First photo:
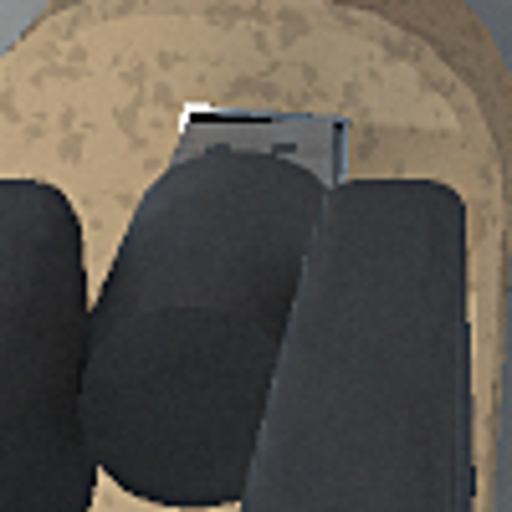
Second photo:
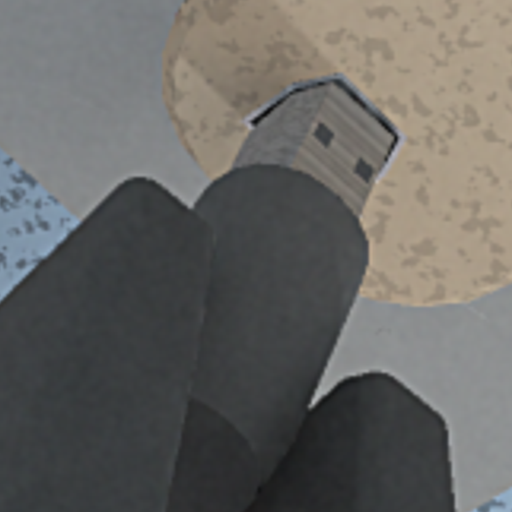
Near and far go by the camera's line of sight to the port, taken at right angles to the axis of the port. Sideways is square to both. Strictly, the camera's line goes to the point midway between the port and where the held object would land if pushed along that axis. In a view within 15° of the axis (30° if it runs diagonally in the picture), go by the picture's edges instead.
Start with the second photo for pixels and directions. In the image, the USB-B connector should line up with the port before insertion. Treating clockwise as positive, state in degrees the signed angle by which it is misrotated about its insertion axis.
-5°

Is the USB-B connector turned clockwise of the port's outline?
No.

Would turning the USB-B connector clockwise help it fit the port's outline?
Yes.

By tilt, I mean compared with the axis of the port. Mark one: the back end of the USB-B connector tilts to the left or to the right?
left

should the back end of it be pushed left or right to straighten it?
right
